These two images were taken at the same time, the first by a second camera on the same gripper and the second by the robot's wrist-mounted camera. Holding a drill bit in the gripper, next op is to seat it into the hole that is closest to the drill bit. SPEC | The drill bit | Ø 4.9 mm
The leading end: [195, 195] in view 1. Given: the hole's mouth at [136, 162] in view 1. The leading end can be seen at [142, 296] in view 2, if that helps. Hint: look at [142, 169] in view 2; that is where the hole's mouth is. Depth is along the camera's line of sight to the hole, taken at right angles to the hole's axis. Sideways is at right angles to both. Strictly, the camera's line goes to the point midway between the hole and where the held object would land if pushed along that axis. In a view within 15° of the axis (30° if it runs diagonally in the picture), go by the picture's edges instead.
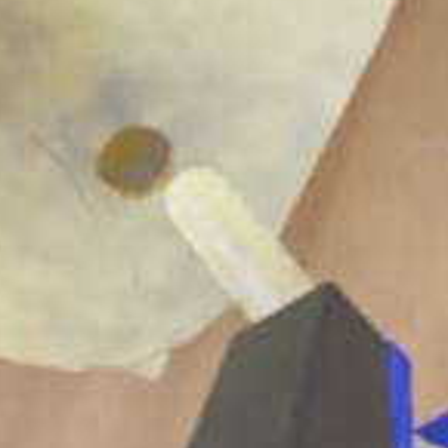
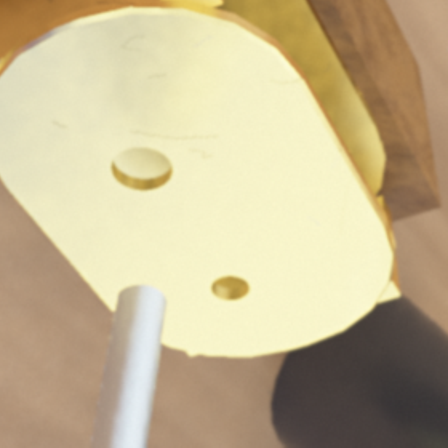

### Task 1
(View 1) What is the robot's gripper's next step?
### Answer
Swing the drill bit's rear end 3 deg to the left and 3 deg nearer to the camera, pivoting on its leading end. Shift the drill bit 3 mm to the left and 1 mm further from the camera. Then push it straight in.
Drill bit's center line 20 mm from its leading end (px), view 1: [282, 301]
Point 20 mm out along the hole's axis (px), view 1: [191, 254]
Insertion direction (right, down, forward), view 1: [-0.36, -0.27, 0.89]
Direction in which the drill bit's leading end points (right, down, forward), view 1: [-0.43, -0.28, 0.86]
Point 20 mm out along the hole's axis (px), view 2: [126, 324]
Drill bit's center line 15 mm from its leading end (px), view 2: [119, 436]
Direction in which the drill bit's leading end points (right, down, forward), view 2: [0.06, -0.68, 0.73]
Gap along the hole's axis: 14 mm
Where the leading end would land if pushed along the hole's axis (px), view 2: [152, 187]
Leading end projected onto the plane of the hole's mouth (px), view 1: [155, 133]
